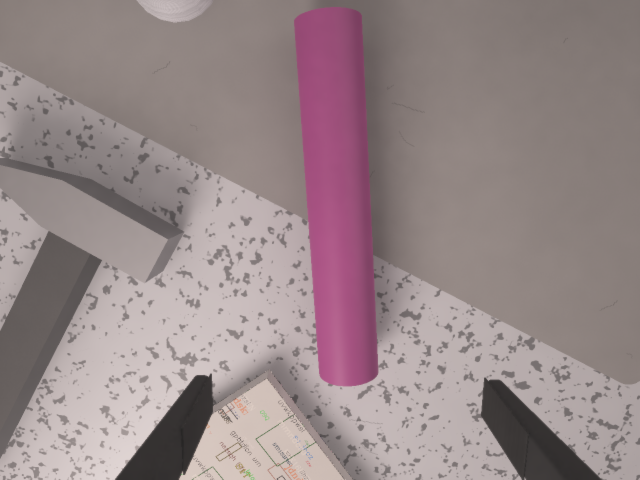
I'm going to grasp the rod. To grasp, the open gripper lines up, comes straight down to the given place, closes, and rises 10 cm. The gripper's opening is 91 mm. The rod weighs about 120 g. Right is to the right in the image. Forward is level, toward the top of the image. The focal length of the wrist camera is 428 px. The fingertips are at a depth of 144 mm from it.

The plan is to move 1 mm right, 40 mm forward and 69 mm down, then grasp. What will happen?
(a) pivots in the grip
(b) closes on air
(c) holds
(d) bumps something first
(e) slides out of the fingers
e
